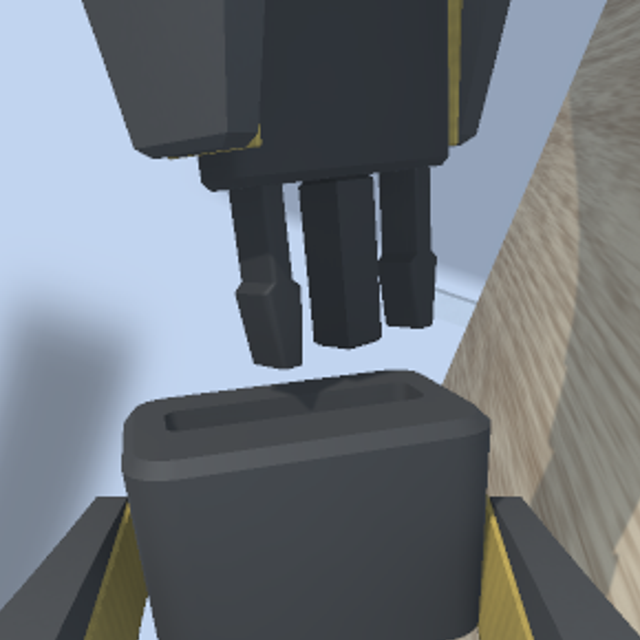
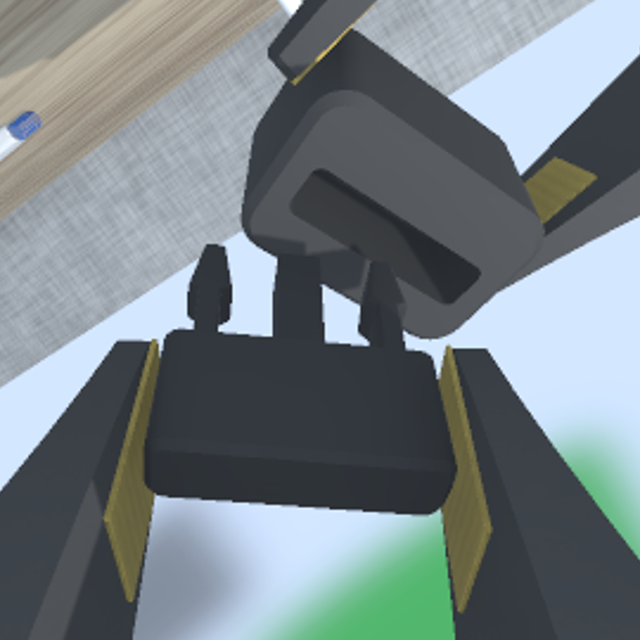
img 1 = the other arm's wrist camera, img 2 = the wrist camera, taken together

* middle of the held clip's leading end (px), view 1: (347, 343)
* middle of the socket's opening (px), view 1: (294, 405)
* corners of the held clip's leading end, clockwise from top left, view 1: (251, 363), (398, 321), (434, 324), (285, 370)
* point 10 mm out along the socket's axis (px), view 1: (288, 327)
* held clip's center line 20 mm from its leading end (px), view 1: (336, 191)
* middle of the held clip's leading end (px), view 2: (295, 272)
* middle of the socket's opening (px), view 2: (388, 241)
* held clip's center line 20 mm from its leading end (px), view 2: (297, 356)
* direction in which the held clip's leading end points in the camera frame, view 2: [0.00, -0.69, 0.72]
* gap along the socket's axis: 5.0 mm
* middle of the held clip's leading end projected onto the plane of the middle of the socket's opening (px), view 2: (296, 256)
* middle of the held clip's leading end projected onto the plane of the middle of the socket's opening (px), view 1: (349, 377)
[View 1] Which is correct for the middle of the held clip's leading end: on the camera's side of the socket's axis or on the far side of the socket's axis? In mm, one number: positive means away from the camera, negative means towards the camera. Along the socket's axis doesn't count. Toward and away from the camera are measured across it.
12.9
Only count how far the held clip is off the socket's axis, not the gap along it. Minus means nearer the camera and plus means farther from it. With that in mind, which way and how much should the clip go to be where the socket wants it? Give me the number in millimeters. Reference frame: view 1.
-12.9 mm
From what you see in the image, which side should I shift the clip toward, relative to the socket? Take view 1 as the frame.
The left
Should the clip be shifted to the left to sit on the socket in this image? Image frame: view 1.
Yes
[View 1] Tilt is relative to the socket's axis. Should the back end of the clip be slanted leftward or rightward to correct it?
It should be slanted rightward.
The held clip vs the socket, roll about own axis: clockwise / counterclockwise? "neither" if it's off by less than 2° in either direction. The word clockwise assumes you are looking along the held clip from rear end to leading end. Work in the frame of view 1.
counterclockwise
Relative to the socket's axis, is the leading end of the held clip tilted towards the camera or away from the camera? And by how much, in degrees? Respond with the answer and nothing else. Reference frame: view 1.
0.5° away
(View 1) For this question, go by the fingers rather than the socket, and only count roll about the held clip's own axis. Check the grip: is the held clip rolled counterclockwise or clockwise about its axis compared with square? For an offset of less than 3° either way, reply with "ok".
clockwise
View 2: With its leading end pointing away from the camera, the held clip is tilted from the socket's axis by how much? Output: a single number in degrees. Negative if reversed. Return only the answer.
-1.5
